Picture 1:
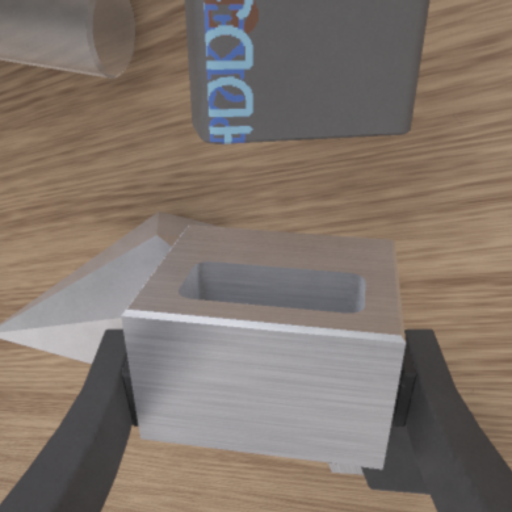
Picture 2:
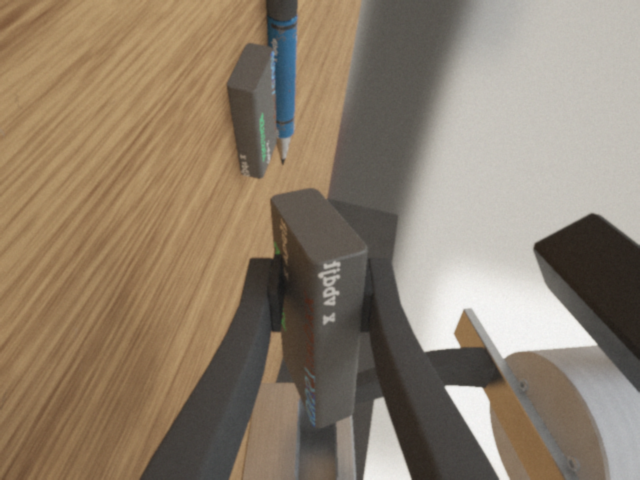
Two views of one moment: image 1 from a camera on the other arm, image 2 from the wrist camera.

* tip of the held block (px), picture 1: [300, 128]
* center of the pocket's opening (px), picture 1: [273, 285]
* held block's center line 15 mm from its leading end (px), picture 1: [305, 13]
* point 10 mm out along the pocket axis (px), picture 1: [274, 232]
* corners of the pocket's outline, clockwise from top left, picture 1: [196, 260], [365, 274], [365, 314], [173, 297]
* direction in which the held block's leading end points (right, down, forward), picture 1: [-0.01, 0.85, 0.53]
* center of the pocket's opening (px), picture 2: [316, 435]
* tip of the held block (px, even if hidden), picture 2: [315, 381]
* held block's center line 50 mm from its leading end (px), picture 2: [314, 260]
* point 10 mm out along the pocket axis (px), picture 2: [316, 420]
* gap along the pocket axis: 27 mm
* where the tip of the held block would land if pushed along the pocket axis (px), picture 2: [316, 426]
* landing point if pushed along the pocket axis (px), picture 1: [293, 286]
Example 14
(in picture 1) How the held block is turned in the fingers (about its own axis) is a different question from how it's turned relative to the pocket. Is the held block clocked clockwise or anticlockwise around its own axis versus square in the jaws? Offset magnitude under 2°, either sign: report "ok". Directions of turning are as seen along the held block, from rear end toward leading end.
anticlockwise
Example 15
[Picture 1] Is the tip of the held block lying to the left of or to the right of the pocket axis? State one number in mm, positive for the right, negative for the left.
+3
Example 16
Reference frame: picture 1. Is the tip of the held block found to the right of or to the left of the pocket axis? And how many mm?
right, 3 mm
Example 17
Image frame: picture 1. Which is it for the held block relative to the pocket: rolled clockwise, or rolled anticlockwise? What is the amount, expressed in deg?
anticlockwise, 23°
